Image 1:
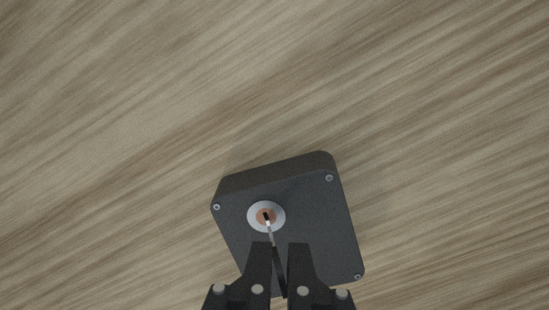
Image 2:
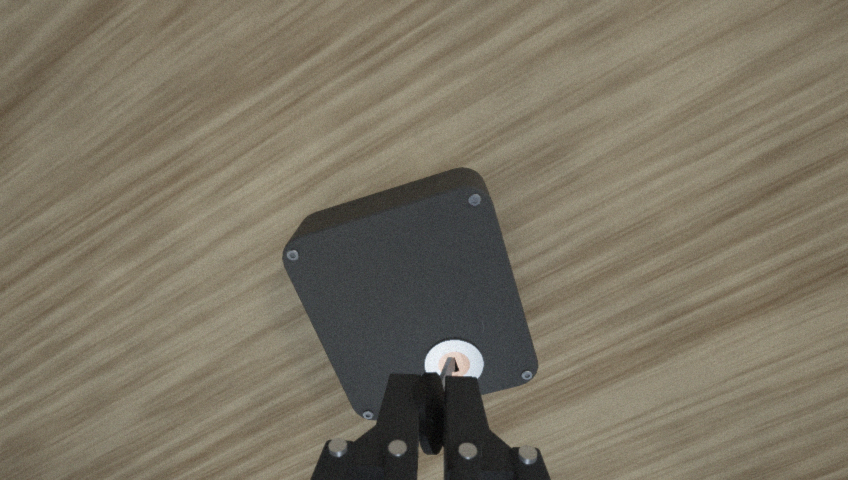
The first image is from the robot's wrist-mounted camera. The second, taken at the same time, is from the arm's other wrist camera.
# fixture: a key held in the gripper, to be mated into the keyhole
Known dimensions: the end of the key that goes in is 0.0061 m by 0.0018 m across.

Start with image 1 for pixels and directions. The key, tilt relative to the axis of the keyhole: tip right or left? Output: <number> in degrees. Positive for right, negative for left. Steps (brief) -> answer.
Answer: Tip at (267, 220)
30 mm back along its center line: (278, 264)
If it were straight, that would be at (263, 258)
The difference has a component of 15.1 px right
At about 2.06 px/mm, that's 15.1 / 2.06 = 7.3 mm
Its back end leans asin(7.3 / 30) = 14° that way, so its tip points left
Final answer: -14

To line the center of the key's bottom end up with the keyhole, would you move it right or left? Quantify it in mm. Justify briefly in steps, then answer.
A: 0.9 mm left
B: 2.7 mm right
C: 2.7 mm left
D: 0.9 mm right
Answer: Tip at (267, 220), keyhole at (266, 216)
Gap along the axis ≈ 0.5 mm
Pushed straight in, it lands at (267, 220)
Its miss has a component of 1.6 px right
Scale that way ≈ 1.76 px/mm
Offset = 1.6 / 1.76 = 0.9 mm
Final answer: A

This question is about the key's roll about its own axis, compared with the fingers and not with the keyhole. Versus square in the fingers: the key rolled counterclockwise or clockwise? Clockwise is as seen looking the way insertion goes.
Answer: counterclockwise

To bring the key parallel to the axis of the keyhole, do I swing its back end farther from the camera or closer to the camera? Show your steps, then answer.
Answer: Tip at (267, 220)
30 mm back along its center line: (278, 264)
If it were straight, that would be at (263, 258)
The difference has a component of 6.3 px farther from the camera
At about 1.57 px/mm, that's 6.3 / 1.57 = 4.0 mm
Its back end leans asin(4.0 / 30) = 8° that way, so its tip points closer to the camera
Final answer: closer

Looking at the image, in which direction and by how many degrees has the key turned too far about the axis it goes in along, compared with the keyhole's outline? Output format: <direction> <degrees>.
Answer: clockwise 7

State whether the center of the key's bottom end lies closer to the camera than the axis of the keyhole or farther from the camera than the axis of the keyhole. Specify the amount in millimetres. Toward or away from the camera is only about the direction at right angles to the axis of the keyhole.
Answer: 2.1 mm farther
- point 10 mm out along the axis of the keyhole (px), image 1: (265, 228)
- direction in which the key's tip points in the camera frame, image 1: [-0.19, -0.55, 0.81]
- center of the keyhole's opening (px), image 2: (454, 364)
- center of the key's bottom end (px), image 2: (452, 360)
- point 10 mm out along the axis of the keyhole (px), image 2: (455, 382)
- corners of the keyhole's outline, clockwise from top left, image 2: (448, 358), (454, 357), (459, 371), (453, 372)
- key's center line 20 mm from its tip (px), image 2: (441, 388)
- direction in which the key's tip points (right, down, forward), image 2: [0.24, -0.22, 0.94]
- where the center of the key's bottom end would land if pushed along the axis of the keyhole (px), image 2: (452, 360)
